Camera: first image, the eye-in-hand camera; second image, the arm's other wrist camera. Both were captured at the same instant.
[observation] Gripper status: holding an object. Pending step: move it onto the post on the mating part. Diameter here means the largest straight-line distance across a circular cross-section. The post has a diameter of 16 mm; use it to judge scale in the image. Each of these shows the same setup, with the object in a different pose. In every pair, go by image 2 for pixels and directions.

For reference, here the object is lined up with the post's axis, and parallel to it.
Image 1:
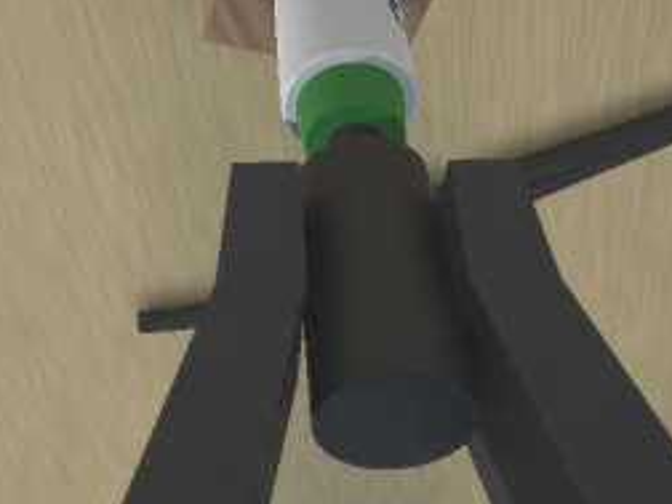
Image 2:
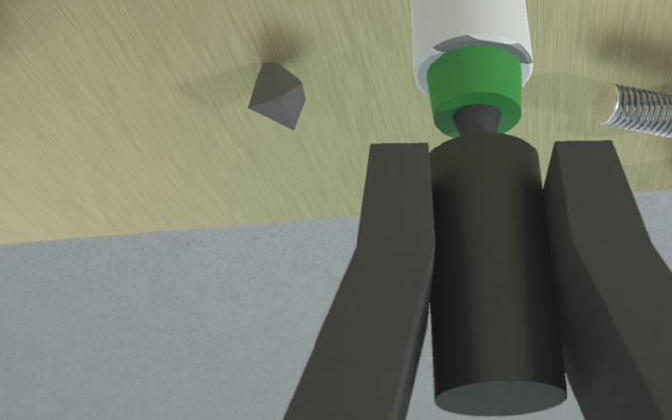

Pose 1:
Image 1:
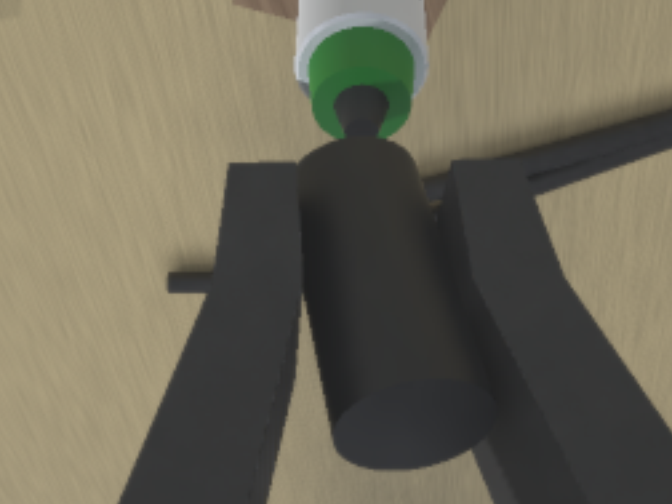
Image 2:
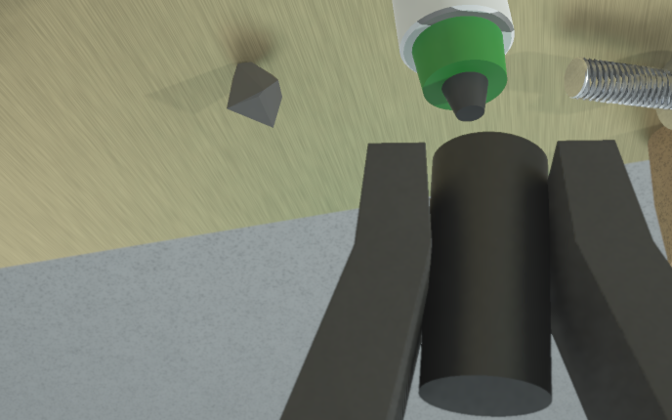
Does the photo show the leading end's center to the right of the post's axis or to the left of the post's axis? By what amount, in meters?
Right, 0.0016 m
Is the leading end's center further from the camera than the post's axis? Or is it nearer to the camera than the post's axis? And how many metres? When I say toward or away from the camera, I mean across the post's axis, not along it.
Nearer, 0.0005 m
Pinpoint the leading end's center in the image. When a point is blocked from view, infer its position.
(489,162)
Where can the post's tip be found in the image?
(470,113)

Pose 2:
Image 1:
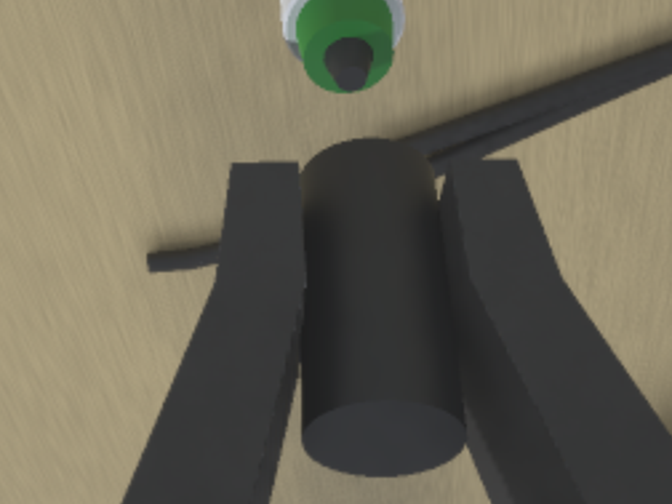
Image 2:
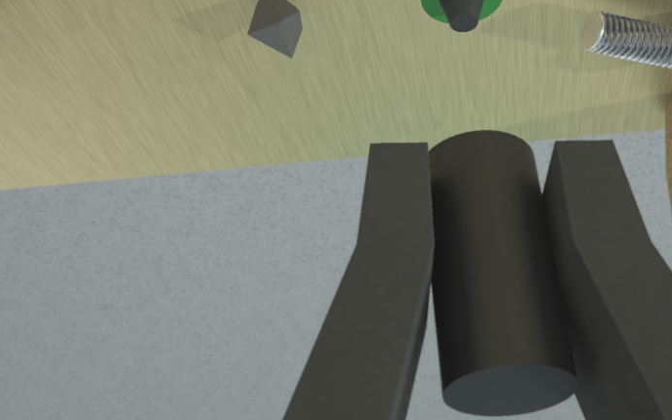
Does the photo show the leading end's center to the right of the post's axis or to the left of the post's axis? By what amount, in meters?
Right, 0.0003 m
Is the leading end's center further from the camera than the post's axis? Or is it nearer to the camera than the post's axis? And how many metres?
Further, 0.0028 m
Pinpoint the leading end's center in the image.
(476,164)
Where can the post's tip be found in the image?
(463,23)
